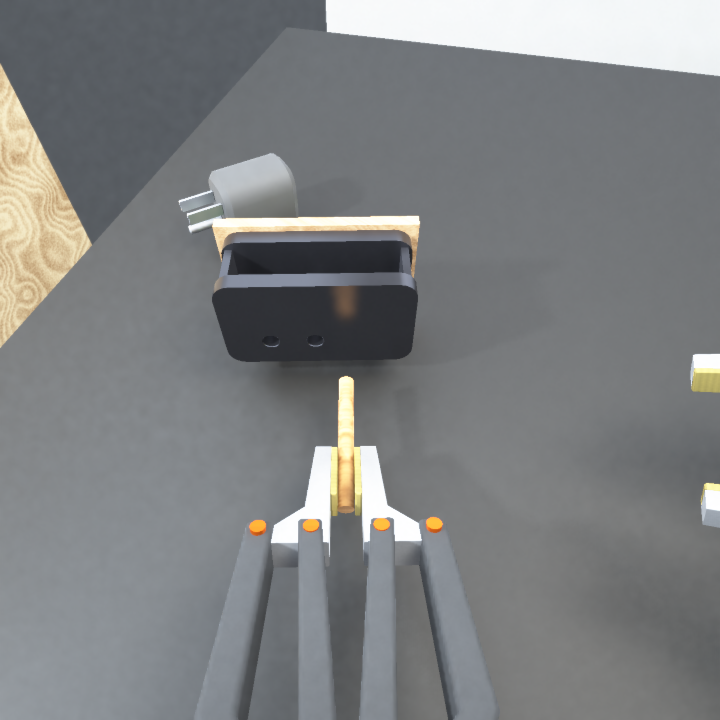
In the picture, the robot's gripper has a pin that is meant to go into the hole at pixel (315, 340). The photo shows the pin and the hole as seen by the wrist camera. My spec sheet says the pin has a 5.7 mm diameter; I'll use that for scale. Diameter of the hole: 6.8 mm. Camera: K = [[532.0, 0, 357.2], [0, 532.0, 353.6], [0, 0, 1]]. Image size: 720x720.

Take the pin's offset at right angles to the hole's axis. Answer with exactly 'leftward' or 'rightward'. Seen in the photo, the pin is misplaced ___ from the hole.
rightward

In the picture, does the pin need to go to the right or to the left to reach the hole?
It needs to go to the left.

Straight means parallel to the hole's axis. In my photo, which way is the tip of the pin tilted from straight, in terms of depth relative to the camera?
Away from the camera

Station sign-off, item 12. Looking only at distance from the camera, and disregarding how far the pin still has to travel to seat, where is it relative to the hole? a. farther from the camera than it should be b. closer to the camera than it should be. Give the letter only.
a
